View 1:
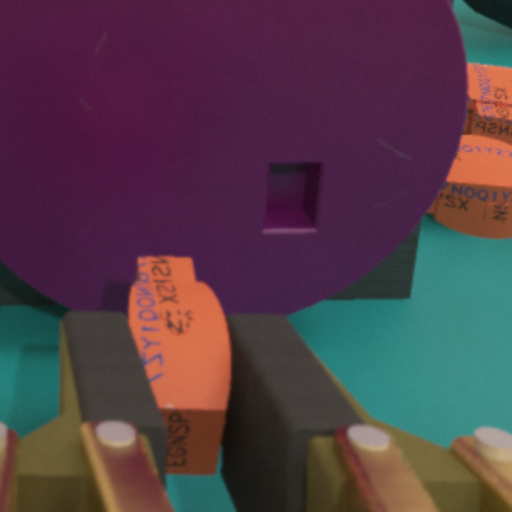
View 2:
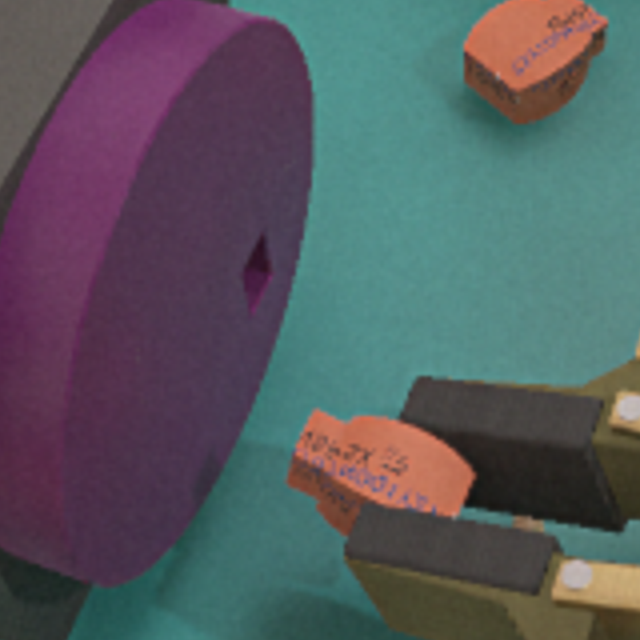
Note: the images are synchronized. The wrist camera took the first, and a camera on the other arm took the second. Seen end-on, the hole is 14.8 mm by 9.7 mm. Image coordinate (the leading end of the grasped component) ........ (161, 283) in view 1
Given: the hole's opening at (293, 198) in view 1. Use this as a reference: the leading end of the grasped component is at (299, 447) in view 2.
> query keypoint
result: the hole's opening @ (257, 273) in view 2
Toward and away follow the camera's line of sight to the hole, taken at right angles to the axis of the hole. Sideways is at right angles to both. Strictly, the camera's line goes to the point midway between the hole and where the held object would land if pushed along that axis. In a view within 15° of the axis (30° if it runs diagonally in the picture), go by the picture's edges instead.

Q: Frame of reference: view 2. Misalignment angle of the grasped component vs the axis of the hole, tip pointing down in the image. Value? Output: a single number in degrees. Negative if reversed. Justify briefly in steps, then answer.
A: Tip at (299, 447)
20 mm back along its center line: (407, 497)
If it were straight, that would be at (410, 484)
The difference has a component of 15.0 px down in the image
At about 5.99 px/mm, that's 15.0 / 5.99 = 2.5 mm
Its rear end leans asin(2.5 / 20) = 7° that way, so its tip points up in the image
So: -7

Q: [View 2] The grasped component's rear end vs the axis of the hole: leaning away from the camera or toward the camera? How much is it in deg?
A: Away, 8 deg

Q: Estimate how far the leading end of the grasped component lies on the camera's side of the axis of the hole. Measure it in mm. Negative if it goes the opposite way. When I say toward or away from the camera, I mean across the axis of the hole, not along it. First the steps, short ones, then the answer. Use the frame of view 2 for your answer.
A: View 2: tip at (299, 447), hole at (257, 273)
View 1: tip at (161, 283), hole at (293, 198)
Let g be the gap along the axis, d the offset away from view 2's camera, and s the offset downward in view 2
s ≈ 26.9 mm
In view 2 it looks 15.4 mm out along the axis: 0.96 g + 0.29 d - 0.01 s = 15.4
In view 1 it looks 4.6 mm out along the axis: 0.63 g + 0.78 d = 4.6
Solving: g = 19.2 mm, d = -9.6 mm
So: 9.6

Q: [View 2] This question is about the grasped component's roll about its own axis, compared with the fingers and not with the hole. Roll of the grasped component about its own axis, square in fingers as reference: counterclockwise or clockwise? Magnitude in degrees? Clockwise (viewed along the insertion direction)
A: Counterclockwise, 3 deg
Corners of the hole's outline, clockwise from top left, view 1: (270, 165), (322, 164), (315, 230), (265, 230)
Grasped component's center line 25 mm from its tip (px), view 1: (179, 419)
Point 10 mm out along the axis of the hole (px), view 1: (309, 231)
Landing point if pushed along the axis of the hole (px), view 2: (196, 412)
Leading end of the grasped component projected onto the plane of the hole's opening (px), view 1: (144, 214)

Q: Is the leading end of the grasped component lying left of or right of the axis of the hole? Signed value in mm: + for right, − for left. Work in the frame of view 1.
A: -27.8

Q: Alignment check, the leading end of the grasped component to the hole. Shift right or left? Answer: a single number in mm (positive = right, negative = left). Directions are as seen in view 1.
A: 27.8
